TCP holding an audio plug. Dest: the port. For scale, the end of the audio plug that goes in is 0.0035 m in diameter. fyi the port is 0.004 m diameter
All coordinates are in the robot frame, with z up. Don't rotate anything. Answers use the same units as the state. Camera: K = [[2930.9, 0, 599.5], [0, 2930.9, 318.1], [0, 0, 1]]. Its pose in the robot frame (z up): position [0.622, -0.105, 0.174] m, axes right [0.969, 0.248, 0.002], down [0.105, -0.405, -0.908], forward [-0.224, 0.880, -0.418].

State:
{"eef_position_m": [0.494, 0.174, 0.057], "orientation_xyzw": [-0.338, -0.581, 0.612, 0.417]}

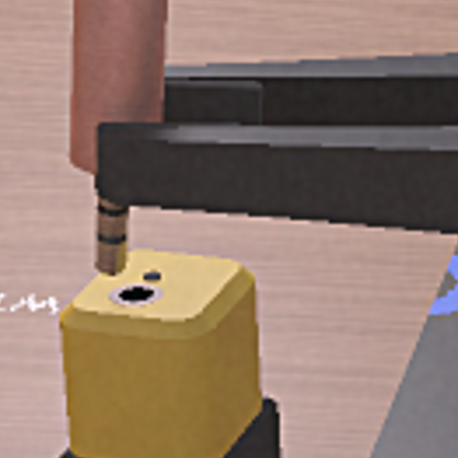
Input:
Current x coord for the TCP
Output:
0.494

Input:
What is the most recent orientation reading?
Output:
[-0.338, -0.581, 0.612, 0.417]

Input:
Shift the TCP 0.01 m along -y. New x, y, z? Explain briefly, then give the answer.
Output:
Now at [0.494, 0.174, 0.057]
Move by [0.000, -0.010, 0.000]
x: 0.494 + 0.000 = 0.494
y: 0.174 - 0.010 = 0.164
z: 0.057 + 0.000 = 0.057
Answer: [0.494, 0.164, 0.057]

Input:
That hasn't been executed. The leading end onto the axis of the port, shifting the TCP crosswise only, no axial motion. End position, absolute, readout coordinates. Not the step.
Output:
[0.496, 0.176, 0.057]
